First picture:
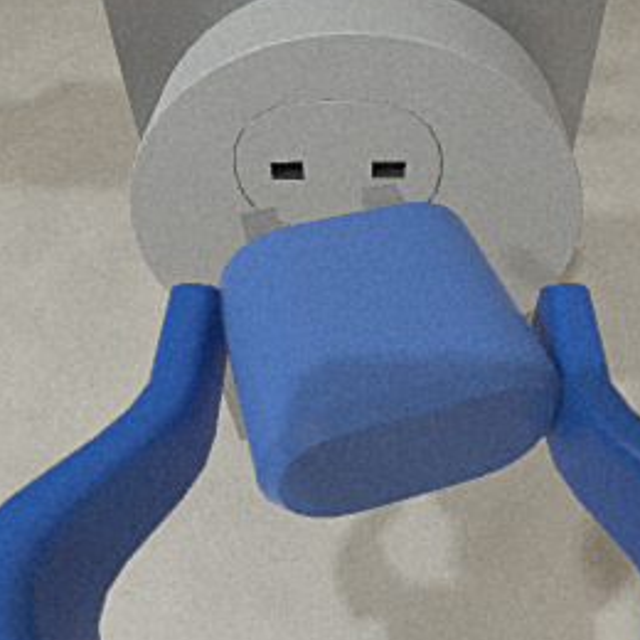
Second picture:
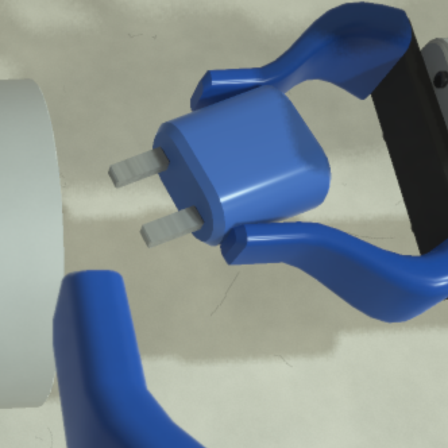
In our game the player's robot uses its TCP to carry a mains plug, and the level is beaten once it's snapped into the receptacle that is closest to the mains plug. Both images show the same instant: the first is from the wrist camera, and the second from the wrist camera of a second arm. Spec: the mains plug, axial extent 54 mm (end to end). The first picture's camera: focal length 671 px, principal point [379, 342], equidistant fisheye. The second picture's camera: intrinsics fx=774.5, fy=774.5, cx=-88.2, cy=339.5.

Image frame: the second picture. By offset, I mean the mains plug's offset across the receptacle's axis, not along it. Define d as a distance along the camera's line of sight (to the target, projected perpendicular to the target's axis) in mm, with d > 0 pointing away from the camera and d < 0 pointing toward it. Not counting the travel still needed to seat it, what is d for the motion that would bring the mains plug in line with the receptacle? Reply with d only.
11

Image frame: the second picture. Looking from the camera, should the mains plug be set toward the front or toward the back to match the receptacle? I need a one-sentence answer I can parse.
It should be set toward the back.

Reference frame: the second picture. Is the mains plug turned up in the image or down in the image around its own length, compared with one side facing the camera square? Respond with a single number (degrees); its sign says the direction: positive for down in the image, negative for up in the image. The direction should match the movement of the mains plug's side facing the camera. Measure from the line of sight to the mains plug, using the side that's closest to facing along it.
-23.4

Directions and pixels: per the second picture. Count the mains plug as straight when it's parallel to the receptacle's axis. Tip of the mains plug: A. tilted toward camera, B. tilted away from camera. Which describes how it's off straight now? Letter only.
A

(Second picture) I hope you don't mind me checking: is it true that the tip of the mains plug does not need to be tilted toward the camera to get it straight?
Yes

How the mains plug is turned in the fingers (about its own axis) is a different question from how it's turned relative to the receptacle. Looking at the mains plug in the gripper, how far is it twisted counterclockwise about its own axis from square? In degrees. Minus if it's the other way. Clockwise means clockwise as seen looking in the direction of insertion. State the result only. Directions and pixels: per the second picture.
0.8

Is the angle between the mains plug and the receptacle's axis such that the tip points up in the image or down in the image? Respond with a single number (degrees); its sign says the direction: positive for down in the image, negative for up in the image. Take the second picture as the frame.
17.7

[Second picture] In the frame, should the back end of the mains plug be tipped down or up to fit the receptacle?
down

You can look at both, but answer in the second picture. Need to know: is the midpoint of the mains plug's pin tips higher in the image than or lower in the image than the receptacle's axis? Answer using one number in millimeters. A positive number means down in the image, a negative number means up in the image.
-4

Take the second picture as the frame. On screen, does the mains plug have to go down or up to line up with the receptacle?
Down
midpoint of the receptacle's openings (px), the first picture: [337, 169]
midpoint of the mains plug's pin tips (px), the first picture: [318, 204]
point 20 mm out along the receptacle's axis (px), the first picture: [333, 234]
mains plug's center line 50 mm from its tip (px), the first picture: [410, 429]
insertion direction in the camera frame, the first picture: [0.00, -0.81, 0.59]
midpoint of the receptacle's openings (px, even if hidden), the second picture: [39, 224]
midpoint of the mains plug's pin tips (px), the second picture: [128, 206]
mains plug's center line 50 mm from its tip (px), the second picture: [280, 149]
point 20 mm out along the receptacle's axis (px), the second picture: [102, 221]
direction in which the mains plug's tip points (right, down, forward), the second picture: [-0.93, 0.35, -0.04]
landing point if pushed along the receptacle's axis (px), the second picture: [46, 210]
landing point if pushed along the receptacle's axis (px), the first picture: [326, 125]

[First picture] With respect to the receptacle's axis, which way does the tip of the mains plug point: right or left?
left
